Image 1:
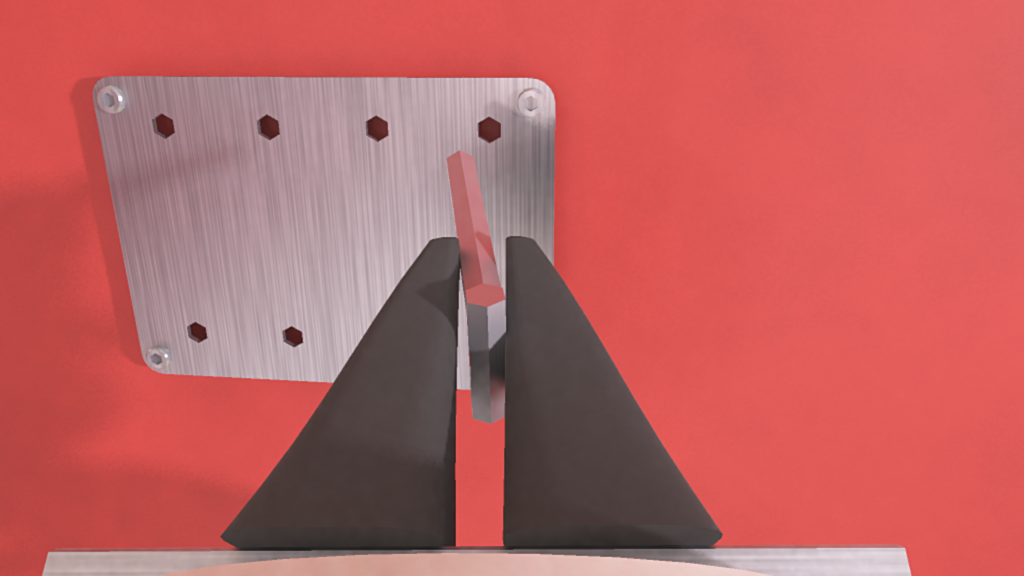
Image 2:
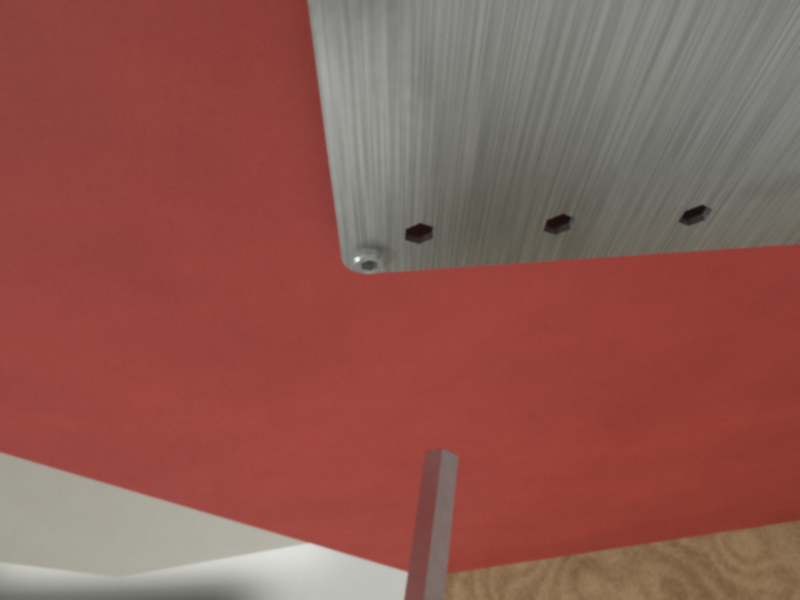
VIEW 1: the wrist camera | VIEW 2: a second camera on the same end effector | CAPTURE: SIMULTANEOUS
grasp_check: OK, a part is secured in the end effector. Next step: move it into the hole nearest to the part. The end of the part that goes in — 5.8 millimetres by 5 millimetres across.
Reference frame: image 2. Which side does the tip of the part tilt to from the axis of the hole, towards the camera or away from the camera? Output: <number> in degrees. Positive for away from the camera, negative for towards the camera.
+14

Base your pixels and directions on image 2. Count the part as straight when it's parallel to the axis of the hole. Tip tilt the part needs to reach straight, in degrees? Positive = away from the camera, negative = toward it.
-14°

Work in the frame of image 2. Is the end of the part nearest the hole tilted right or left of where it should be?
right

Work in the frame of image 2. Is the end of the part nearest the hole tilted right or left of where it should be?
right

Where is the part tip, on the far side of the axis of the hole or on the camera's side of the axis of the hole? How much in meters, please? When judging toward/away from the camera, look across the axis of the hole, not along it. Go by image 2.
0.001 m to the far side

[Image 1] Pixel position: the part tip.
[460, 163]

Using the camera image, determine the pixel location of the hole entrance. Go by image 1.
[489, 130]

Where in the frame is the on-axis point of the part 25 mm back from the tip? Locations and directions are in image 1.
[471, 227]

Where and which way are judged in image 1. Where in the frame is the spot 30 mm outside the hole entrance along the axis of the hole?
[466, 154]

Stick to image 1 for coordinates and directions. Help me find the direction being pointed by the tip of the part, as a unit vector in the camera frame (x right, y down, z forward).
[-0.12, -0.54, 0.83]

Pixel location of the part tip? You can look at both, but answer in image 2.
[441, 456]

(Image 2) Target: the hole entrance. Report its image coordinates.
[419, 233]

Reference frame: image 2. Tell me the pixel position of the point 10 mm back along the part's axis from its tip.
[433, 518]

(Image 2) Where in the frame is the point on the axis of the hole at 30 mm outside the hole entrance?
[438, 373]

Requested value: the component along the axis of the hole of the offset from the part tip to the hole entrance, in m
0.044

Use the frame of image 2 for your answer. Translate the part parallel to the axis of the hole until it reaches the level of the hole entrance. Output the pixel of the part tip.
[413, 237]

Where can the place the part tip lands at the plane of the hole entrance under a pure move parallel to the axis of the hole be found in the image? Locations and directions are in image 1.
[494, 126]
